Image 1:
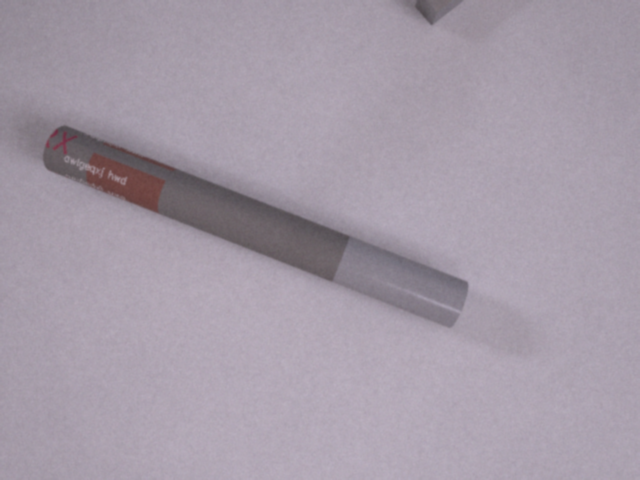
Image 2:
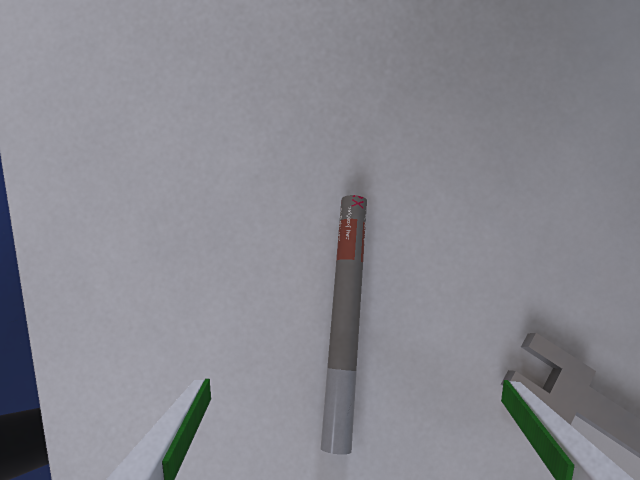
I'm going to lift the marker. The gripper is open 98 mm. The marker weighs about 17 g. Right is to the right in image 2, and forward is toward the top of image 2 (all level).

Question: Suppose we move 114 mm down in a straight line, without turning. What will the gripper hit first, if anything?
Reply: The table
